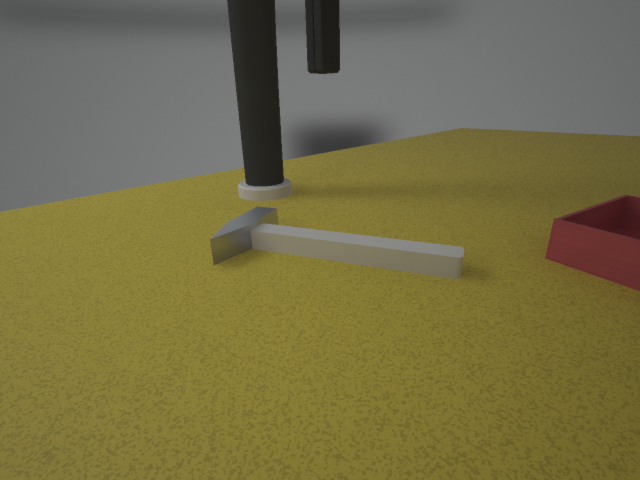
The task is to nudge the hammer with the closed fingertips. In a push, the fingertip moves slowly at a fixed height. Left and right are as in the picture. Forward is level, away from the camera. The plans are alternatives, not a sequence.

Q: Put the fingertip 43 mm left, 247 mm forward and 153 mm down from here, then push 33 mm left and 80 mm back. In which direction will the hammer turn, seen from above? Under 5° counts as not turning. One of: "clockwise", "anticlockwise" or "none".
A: none

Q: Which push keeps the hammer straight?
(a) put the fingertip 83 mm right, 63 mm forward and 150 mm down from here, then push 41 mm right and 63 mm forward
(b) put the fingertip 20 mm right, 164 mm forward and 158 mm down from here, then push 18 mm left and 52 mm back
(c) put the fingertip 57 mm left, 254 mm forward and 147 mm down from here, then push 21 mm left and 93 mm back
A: (c)

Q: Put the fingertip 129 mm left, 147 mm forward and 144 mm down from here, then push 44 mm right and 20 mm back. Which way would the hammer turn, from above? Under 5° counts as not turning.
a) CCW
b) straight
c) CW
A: a
